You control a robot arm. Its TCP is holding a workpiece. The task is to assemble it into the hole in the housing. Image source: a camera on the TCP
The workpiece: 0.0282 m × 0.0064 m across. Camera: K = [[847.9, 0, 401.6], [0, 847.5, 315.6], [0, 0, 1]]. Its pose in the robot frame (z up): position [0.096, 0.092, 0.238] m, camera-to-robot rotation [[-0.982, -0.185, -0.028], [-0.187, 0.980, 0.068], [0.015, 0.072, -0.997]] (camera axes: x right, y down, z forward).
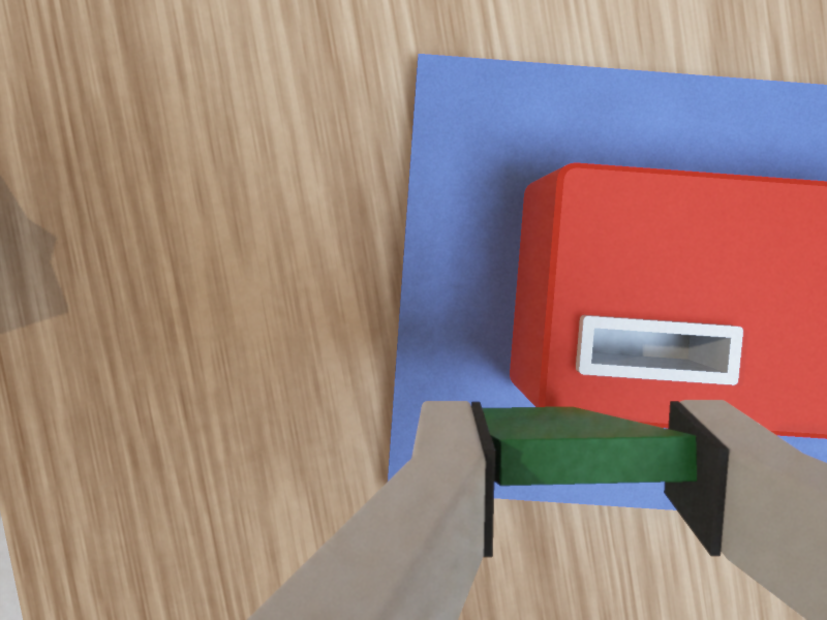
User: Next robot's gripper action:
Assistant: Tilt the workpiece's tail end 4° to the left and 6° toward the bottom of the picture, pivoting on its tip. Roll it 4° clockwise, as seen from its tail end. Shift the workpiece 33.4 mm to the right and 14.9 mm toward the top of the picture. Then guide it straight in.

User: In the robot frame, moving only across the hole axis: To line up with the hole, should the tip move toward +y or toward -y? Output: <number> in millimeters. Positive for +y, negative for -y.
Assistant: -20.8

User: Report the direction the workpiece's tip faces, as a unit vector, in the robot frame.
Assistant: [0.05, 0.12, -0.99]

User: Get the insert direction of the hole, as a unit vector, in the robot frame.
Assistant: [0.00, 0.00, -1.00]

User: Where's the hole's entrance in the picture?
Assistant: [661, 350]

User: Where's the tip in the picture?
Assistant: [507, 422]

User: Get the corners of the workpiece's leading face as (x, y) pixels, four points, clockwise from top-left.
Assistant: [440, 408], [572, 406], [572, 436], [440, 439]

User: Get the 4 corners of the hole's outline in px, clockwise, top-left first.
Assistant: [594, 327], [731, 337], [727, 373], [591, 363]

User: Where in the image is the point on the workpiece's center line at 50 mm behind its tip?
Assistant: [576, 451]

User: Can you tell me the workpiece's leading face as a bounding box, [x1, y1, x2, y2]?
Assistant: [440, 406, 572, 439]

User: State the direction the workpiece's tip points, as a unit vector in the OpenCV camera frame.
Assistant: [-0.09, 0.04, 1.00]

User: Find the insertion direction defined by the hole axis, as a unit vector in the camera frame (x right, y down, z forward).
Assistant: [-0.01, -0.07, 1.00]

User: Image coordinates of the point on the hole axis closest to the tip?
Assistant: [666, 352]

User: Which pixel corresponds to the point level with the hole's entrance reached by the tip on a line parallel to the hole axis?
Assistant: [505, 419]

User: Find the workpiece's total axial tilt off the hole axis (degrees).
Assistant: 8°
